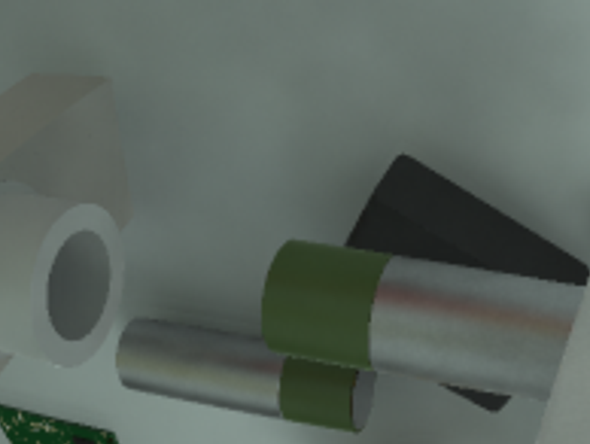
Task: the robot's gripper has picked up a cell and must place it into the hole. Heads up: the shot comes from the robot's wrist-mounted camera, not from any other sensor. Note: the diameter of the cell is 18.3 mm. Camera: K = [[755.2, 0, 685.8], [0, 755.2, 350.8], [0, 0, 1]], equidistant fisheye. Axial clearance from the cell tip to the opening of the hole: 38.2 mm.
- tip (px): (283, 295)
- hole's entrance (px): (80, 285)
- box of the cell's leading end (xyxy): [259, 238, 305, 352]
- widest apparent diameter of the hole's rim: 112 px
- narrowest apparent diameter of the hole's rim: 61 px
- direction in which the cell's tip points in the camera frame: [-0.98, -0.17, -0.14]
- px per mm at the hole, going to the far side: 3.3
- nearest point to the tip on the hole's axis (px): (267, 321)
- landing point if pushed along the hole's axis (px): (99, 263)
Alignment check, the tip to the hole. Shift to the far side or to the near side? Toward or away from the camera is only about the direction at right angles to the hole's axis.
near side
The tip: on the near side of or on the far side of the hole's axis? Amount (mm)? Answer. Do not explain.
far side, 4.7 mm
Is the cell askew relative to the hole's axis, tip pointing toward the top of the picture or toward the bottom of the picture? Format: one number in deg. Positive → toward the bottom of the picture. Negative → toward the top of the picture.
0
